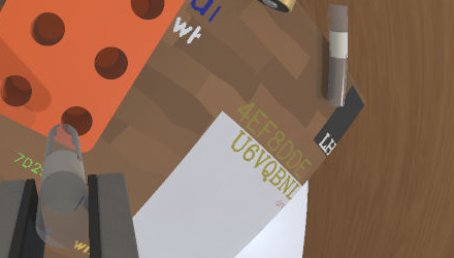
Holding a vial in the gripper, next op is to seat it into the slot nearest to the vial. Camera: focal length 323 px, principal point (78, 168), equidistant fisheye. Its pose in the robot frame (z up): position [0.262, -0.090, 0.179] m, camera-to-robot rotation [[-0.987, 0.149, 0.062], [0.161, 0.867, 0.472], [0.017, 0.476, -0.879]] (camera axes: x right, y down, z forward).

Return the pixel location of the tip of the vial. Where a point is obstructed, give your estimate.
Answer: (63, 138)
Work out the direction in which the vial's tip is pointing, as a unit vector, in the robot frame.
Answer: [0.05, 0.09, -0.99]
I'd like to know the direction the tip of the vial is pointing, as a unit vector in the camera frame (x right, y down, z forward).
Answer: [-0.05, -0.39, 0.92]
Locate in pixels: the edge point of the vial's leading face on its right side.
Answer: (77, 138)
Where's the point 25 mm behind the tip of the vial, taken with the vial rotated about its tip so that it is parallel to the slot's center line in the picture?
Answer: (61, 164)
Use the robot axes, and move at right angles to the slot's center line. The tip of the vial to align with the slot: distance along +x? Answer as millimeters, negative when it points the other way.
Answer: -6
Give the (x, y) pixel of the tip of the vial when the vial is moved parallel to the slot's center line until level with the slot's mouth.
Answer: (64, 125)
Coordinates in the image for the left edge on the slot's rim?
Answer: (60, 121)
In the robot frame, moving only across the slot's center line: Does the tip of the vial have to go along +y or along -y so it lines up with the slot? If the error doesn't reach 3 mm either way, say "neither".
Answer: neither
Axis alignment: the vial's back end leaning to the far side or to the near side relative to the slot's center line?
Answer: near side
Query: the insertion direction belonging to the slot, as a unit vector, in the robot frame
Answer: [0.00, 0.00, -1.00]
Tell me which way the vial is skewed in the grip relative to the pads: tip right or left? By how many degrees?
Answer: left, 4.3°
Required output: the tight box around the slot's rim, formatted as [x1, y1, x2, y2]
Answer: [60, 106, 92, 136]
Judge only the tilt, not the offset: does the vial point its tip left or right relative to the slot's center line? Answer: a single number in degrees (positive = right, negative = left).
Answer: -1.6
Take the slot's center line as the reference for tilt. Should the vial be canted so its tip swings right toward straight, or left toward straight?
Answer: Right
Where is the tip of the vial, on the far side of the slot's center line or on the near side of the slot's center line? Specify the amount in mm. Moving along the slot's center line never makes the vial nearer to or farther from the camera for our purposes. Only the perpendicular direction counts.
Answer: far side, 2 mm
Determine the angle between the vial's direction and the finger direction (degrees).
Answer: 11.0°
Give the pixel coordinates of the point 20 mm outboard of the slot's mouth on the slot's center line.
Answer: (77, 137)
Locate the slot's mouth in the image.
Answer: (76, 121)
